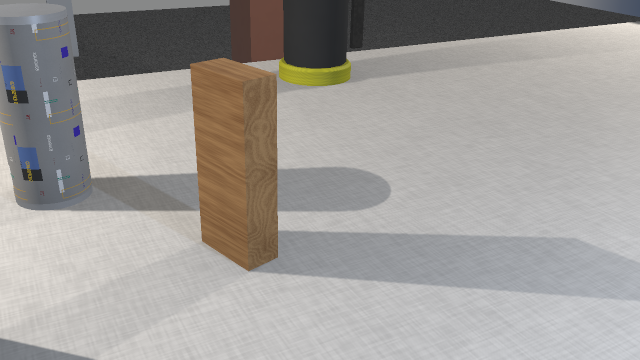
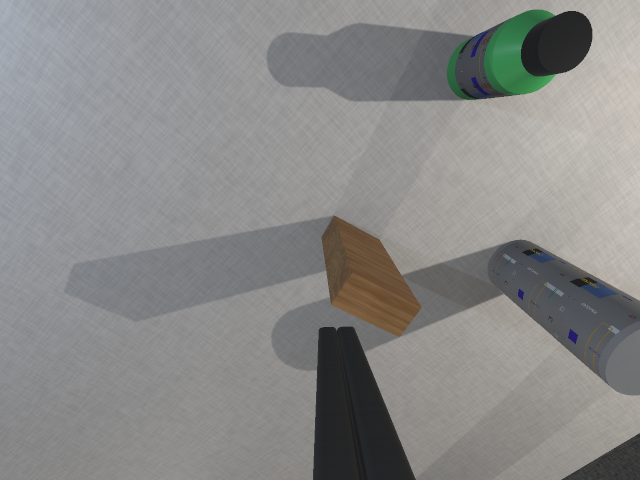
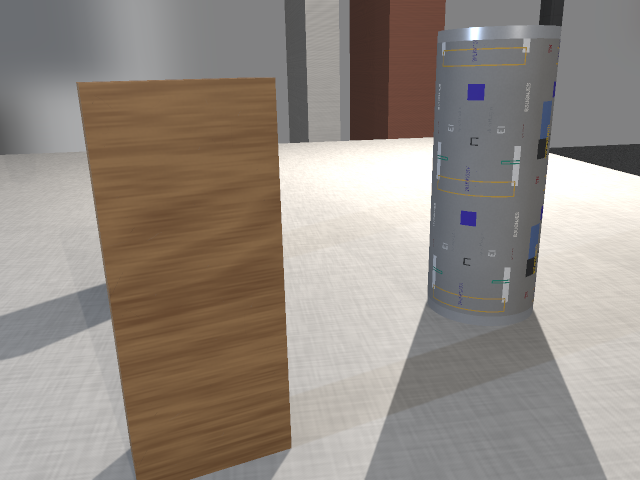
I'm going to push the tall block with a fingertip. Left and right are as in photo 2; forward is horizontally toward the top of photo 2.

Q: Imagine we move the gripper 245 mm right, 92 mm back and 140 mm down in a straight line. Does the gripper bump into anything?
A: Yes.
